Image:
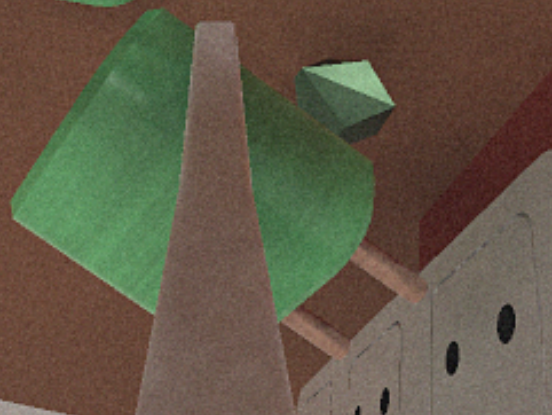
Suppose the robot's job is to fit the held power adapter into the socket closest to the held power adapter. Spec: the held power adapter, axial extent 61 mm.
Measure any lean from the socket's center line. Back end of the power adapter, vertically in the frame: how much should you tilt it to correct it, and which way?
21°, down
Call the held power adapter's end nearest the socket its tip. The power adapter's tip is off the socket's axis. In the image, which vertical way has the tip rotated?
Down
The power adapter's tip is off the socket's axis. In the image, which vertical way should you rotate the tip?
Up
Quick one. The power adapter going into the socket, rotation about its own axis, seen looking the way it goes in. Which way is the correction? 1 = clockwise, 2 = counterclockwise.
1
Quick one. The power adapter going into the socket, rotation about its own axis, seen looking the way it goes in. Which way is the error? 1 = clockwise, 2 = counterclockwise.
2
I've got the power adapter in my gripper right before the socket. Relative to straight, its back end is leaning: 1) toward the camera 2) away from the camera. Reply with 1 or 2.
1
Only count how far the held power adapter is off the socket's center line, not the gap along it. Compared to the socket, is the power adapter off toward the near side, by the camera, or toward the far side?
Toward the far side, 7.8 mm.
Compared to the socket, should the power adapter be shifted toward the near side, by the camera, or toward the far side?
Toward the near side, 7.8 mm.
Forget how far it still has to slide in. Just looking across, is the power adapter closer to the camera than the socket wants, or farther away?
farther away
